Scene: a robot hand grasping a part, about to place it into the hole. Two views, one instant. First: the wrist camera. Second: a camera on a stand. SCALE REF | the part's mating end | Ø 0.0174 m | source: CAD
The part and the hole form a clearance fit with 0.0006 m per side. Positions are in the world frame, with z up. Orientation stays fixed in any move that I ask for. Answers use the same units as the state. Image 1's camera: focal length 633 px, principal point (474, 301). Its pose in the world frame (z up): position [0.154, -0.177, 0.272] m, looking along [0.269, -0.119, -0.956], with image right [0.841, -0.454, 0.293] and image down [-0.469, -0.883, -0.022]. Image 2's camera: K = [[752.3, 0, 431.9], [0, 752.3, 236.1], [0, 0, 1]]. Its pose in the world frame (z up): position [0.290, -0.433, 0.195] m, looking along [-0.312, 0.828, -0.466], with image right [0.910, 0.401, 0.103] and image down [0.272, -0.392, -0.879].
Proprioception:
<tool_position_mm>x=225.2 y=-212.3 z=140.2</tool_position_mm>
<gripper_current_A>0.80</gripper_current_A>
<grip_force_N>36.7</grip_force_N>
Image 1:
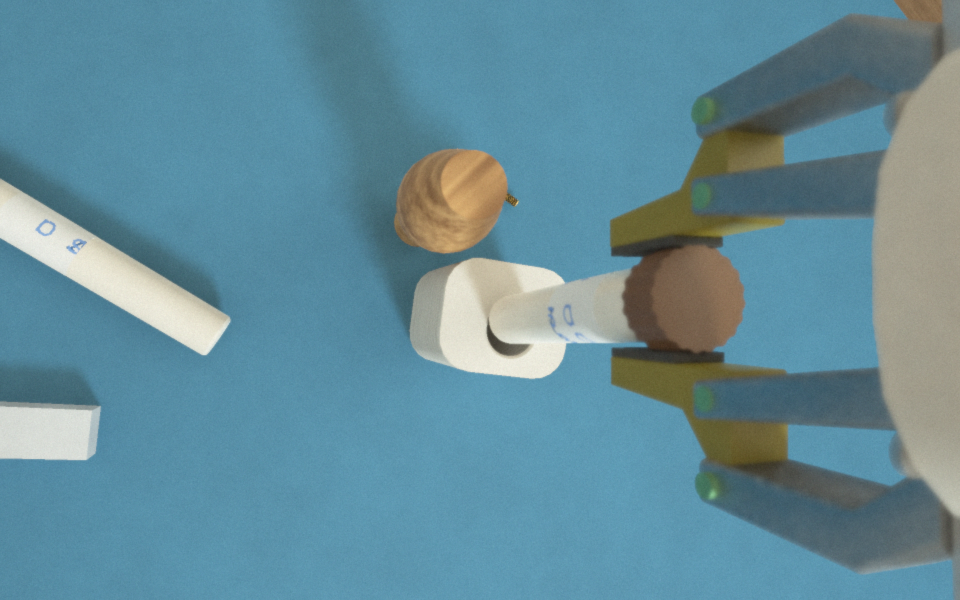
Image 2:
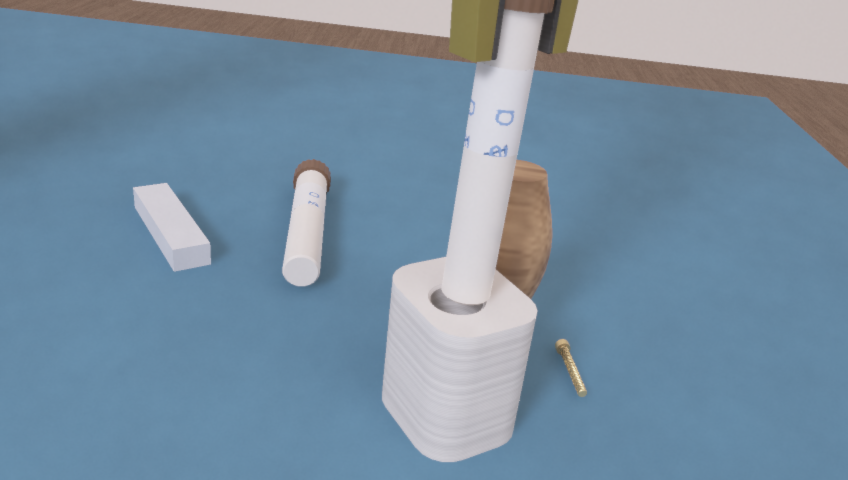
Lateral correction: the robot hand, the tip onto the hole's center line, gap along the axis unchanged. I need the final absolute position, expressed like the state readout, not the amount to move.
x=223.6 y=-216.1 z=140.2
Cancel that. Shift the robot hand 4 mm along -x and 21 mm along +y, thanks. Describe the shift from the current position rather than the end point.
x=-4.0 y=21.0 z=0.0
